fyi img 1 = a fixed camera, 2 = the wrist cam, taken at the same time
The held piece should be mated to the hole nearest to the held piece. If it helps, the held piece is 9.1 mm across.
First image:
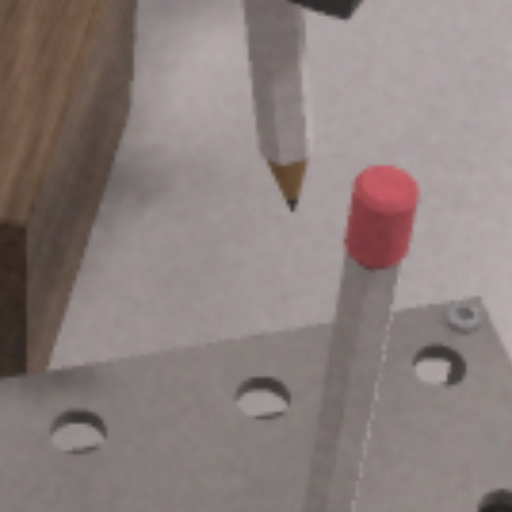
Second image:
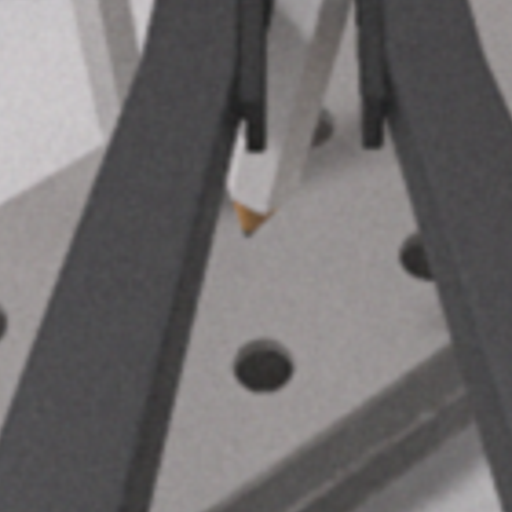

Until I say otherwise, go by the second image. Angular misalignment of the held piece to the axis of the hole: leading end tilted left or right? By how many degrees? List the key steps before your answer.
Leading end at (247, 235)
30 mm back along its center line: (281, 102)
If it were straight, that would be at (232, 97)
The difference has a component of 47.6 px right
At about 8.9 px/mm, that's 47.6 / 8.9 = 5.3 mm
Its top leans asin(5.3 / 30) = 10° that way, so its leading end points left
Answer: left, 10 degrees
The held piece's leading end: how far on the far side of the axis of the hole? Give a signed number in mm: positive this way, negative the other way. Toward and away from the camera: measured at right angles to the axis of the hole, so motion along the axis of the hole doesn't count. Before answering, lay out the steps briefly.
The second image: leading end at (247, 235), hole at (263, 365)
The first image: leading end at (292, 209), hole at (263, 397)
Let g be the gap along the axis, d the offset away from the second image's camera, and s the offset to the right in the second image
s ≈ -0.3 mm
In the second image it looks 17.1 mm out along the axis: 0.44 g + 0.9 d = 17.1
In the first image it looks 30.5 mm out along the axis: 0.64 g - 0.76 d + 0.1 s = 30.5
Solving: g = 44.5 mm, d = -2.7 mm
Answer: -2.7
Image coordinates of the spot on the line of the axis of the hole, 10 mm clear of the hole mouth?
(260, 337)
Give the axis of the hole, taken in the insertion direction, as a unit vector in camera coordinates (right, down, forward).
[0.01, 0.65, 0.76]
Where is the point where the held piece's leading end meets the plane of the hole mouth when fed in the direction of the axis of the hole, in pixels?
(263, 381)
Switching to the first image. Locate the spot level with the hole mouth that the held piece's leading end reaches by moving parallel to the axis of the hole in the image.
(268, 387)
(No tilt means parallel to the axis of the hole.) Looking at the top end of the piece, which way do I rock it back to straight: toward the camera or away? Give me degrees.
Toward the camera, 3°
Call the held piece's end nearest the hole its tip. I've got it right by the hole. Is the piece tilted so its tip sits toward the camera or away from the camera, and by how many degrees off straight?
Tip toward the camera, 3°
